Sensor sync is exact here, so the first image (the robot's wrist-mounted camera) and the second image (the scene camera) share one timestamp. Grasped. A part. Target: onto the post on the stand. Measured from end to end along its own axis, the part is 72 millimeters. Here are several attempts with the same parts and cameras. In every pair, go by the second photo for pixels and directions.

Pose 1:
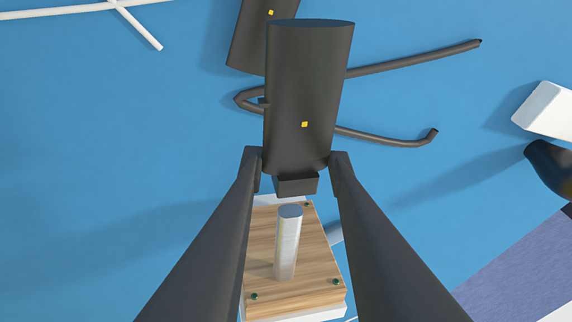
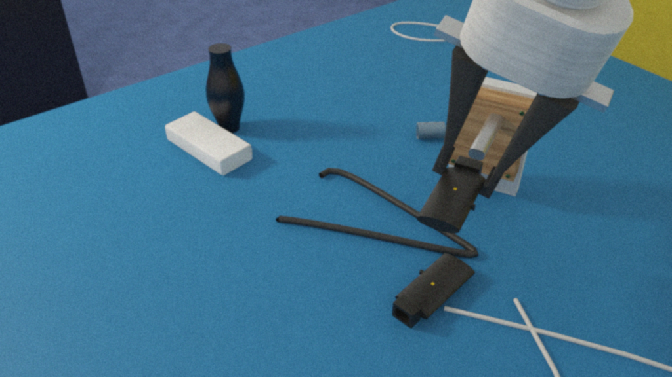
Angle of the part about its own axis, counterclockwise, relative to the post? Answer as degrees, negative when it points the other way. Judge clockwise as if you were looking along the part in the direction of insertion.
0
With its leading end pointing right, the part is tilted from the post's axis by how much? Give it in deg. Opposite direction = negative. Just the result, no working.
0
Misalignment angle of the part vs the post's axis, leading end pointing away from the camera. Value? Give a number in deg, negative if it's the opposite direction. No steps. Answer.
0
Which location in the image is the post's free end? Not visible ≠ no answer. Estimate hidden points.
(476, 154)
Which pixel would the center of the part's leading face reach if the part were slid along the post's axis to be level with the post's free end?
(476, 154)

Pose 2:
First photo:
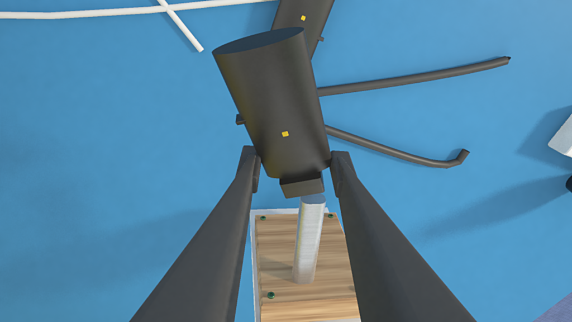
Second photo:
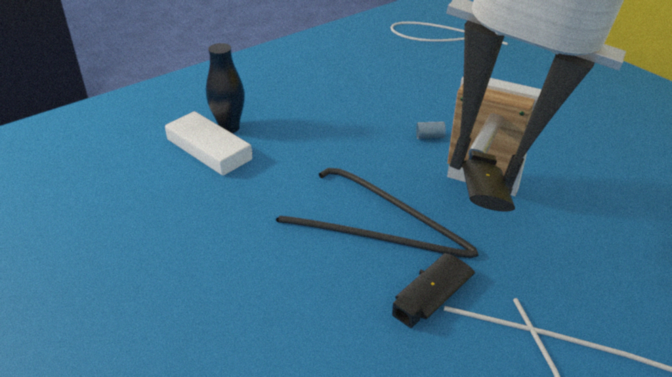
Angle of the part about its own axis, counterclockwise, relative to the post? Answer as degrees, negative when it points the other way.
-8
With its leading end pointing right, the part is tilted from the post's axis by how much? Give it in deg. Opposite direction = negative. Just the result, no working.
-15
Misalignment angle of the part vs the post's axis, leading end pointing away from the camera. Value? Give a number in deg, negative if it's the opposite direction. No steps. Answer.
20
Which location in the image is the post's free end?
(476, 154)
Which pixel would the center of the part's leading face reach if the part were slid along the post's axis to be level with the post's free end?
(484, 154)

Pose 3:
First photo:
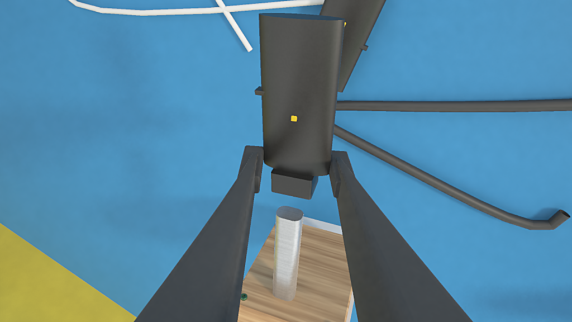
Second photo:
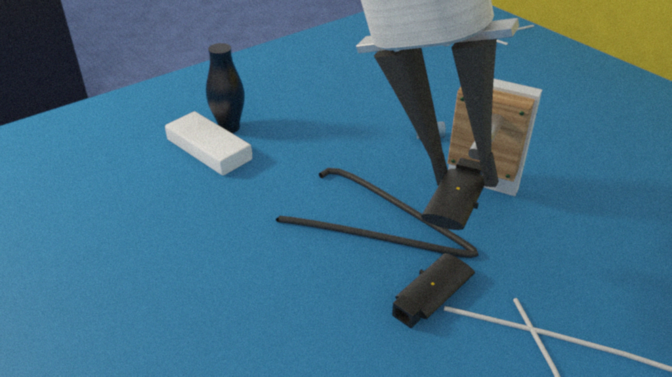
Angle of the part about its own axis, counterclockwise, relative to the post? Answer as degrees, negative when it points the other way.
1
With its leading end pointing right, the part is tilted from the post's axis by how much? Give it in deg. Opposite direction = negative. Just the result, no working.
0
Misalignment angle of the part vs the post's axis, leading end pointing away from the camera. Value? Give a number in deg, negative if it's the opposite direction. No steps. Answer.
4
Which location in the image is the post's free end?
(476, 154)
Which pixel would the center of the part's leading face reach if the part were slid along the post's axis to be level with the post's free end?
(475, 160)

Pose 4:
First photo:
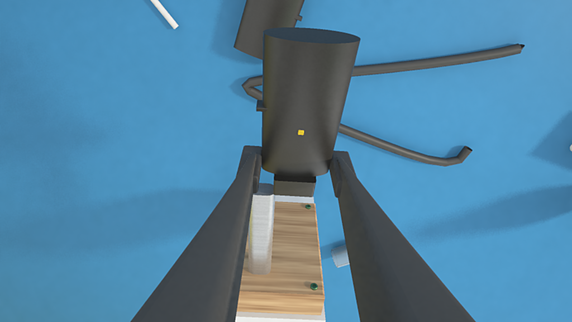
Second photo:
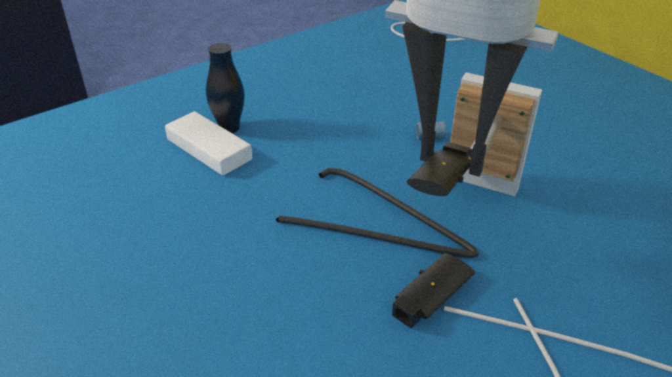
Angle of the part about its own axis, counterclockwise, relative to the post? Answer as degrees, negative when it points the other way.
0
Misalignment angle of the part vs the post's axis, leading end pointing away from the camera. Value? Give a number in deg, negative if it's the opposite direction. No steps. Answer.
13
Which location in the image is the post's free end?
(476, 154)
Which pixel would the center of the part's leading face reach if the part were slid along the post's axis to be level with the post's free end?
(457, 151)

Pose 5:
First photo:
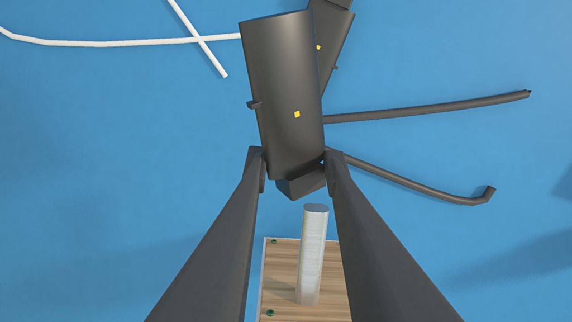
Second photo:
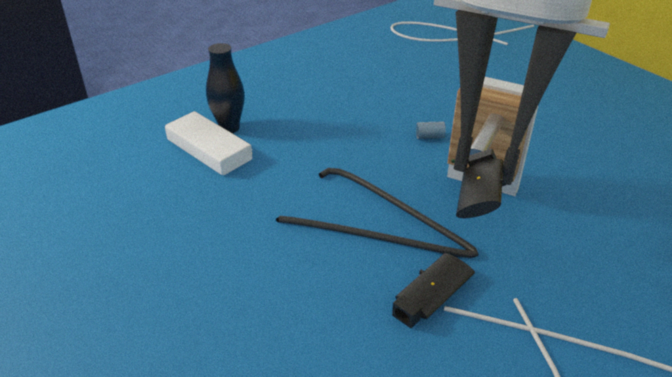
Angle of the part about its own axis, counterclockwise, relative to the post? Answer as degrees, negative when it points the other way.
30
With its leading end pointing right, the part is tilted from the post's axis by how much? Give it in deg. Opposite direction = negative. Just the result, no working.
-9
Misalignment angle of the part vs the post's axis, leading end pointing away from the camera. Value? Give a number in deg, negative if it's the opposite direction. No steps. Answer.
12
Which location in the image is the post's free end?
(476, 154)
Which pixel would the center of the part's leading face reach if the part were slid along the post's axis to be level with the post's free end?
(489, 151)
